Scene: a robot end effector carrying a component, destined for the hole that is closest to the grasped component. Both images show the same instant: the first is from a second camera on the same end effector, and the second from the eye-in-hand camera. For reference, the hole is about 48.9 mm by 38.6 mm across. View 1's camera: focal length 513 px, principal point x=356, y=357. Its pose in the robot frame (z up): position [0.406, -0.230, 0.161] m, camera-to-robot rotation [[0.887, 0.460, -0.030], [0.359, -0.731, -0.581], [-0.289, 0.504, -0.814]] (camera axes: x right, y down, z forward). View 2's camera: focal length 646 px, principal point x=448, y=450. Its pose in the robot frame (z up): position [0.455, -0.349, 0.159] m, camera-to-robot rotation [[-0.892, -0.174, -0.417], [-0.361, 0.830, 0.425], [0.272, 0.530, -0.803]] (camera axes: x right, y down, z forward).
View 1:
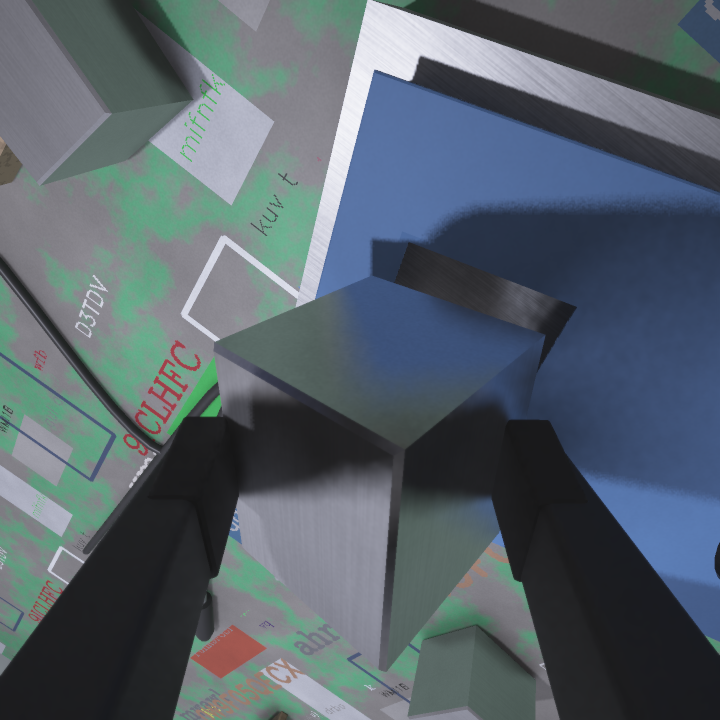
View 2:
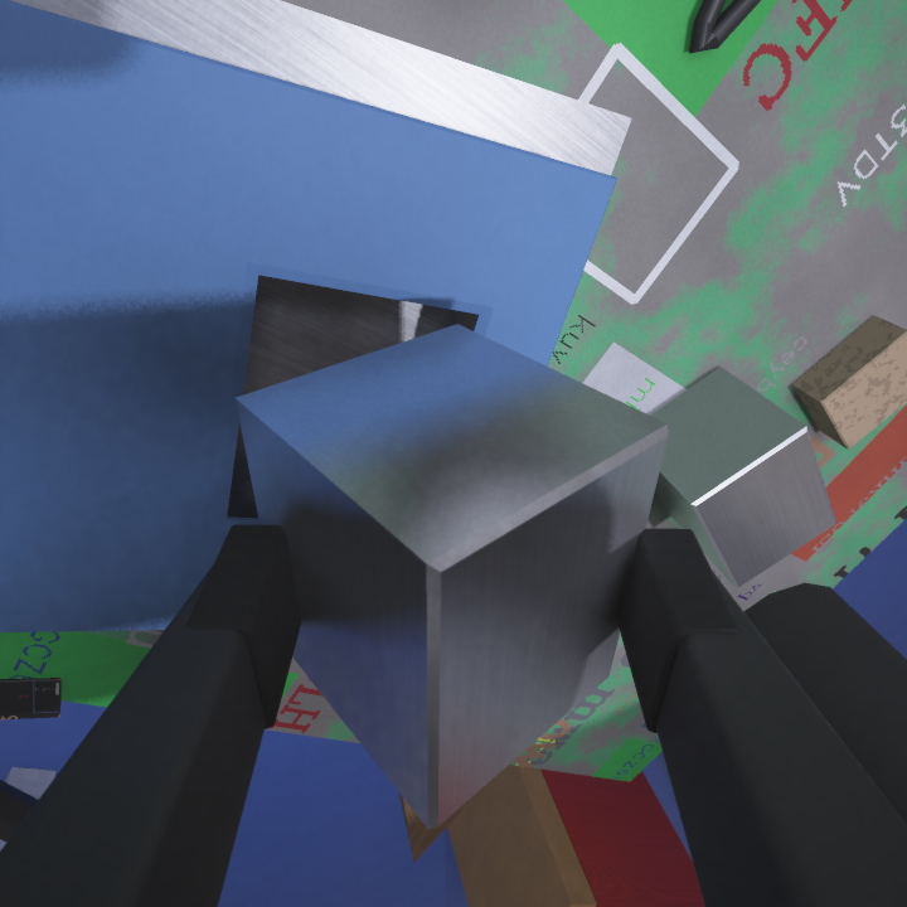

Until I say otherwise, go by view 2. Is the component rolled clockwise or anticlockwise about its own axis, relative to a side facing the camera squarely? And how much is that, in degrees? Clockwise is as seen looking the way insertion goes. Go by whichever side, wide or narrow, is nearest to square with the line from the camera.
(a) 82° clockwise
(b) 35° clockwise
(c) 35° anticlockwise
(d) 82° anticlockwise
b

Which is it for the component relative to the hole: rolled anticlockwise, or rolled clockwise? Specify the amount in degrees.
Anticlockwise, 16°

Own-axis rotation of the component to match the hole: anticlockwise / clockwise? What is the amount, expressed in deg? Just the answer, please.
Clockwise, 16°

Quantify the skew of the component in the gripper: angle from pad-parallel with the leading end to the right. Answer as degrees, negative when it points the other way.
-41

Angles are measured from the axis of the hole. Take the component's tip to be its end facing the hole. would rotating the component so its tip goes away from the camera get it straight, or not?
yes

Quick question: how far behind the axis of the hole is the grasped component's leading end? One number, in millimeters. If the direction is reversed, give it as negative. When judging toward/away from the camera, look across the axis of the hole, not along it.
1.2

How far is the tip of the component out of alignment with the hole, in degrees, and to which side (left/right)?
24 degrees, left

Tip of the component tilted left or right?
Left
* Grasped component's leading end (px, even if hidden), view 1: x=439, y=404
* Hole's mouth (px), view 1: x=449, y=362
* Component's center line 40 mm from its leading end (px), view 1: x=299, y=512
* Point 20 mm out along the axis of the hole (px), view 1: x=436, y=411
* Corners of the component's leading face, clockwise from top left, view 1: x=377, y=279, x=541, y=335, x=498, y=524, x=371, y=449
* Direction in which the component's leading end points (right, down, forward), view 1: [0.66, -0.38, 0.65]
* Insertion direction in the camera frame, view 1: [0.29, -0.50, 0.81]
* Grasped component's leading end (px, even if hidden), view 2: x=364, y=487
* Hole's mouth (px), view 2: x=349, y=422
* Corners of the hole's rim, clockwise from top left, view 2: x=258, y=276, x=480, y=316, x=415, y=530, x=226, y=522
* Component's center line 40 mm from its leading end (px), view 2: x=546, y=637
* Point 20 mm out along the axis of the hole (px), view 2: x=367, y=484
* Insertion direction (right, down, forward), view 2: [-0.27, -0.53, 0.80]
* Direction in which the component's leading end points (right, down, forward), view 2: [-0.65, -0.44, 0.62]
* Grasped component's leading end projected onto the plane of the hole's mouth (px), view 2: x=347, y=429
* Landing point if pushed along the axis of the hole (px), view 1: x=451, y=358

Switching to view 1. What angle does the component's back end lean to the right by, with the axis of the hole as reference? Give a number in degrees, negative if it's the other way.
-25

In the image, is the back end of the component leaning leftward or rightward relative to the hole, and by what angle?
Leftward, 25°
